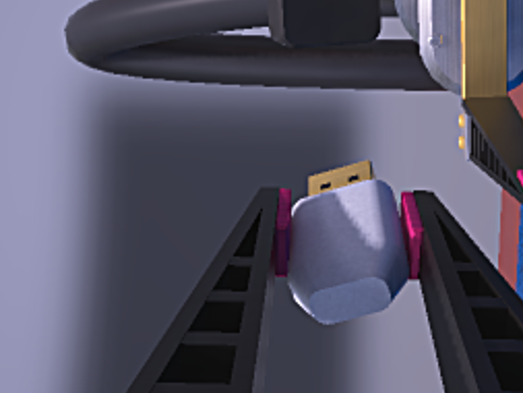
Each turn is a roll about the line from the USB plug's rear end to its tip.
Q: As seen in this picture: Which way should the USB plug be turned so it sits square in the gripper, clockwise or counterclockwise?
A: clockwise
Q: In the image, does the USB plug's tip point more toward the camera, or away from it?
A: away
